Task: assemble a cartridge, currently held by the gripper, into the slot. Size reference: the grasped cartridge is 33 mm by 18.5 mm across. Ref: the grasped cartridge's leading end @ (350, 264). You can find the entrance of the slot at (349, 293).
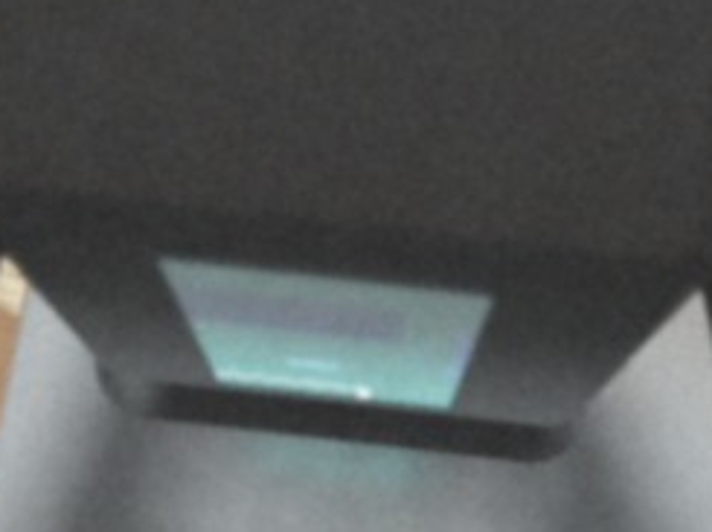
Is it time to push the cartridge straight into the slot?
Yes. It's lined up and straight, so push it straight in.
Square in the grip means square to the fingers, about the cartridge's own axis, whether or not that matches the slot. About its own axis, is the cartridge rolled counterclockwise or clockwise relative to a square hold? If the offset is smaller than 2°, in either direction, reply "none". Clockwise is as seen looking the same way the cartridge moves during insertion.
Clockwise
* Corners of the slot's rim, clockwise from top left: (134, 129), (599, 181), (582, 469), (85, 411)
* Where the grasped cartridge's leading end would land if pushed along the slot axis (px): (350, 293)
